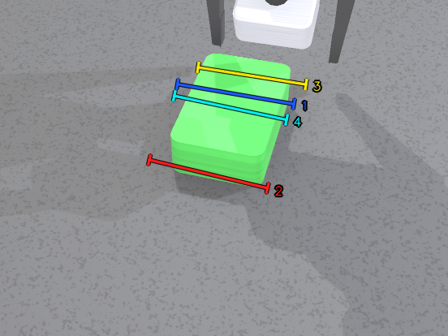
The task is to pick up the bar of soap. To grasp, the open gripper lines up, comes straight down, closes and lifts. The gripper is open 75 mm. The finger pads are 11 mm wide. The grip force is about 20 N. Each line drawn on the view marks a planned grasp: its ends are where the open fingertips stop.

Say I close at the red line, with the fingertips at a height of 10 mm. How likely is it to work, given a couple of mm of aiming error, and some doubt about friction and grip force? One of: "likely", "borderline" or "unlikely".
unlikely
